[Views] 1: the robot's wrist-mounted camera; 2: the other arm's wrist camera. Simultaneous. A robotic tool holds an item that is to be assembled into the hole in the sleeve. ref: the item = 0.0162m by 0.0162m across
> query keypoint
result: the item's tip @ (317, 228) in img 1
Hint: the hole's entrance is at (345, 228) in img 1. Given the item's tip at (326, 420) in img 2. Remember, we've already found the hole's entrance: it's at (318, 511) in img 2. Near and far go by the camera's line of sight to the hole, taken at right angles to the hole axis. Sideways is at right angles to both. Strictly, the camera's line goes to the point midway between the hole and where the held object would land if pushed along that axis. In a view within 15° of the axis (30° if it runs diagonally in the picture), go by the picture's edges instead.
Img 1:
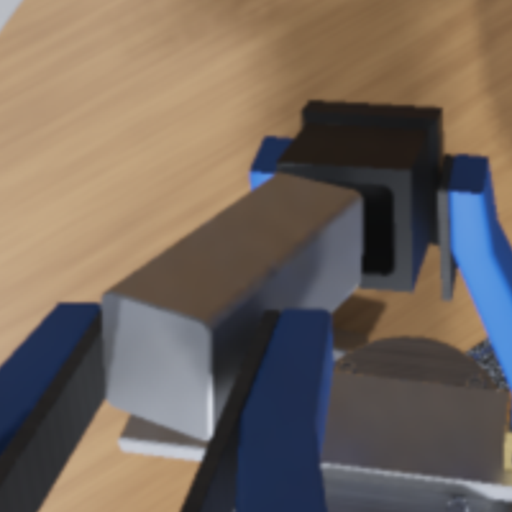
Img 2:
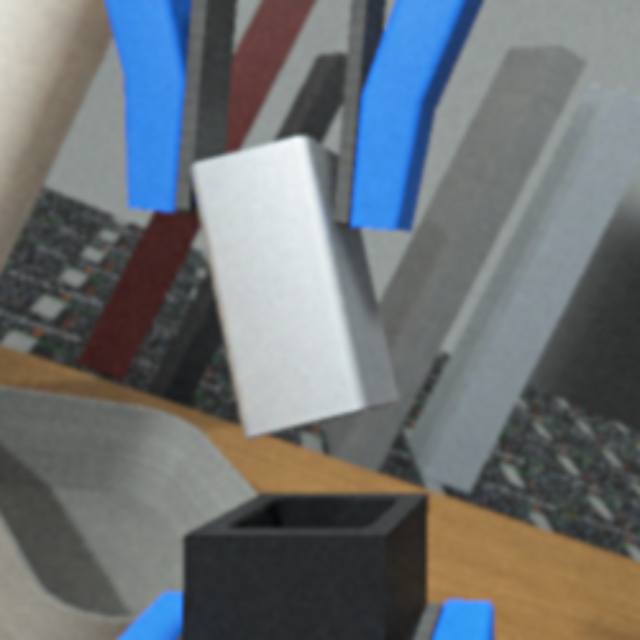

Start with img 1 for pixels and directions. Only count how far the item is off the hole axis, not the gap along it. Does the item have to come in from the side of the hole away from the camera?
No
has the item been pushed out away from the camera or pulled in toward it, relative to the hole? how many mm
pulled in toward the camera, 5.0 mm
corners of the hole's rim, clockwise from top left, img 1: (295, 180), (391, 187), (393, 274), (300, 267)
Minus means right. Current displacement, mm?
3.9 mm
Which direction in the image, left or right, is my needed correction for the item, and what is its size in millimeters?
Right, 3.9 mm
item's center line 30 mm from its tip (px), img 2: (280, 205)
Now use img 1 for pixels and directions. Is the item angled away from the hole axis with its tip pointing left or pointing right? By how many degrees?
right, 14°
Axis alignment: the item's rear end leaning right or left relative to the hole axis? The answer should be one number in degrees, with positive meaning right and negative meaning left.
-14
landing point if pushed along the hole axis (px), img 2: (325, 500)
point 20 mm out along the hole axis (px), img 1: (307, 300)
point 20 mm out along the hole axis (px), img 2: (320, 353)
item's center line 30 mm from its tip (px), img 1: (189, 336)
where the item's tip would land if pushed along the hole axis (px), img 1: (336, 194)
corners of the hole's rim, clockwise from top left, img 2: (224, 528), (277, 497), (399, 497), (364, 528)
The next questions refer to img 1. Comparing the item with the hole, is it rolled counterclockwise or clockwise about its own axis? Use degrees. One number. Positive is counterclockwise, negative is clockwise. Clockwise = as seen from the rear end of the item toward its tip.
-2
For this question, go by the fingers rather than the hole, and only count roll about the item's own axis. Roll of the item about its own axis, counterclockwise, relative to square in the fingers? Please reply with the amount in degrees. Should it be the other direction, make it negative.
-3
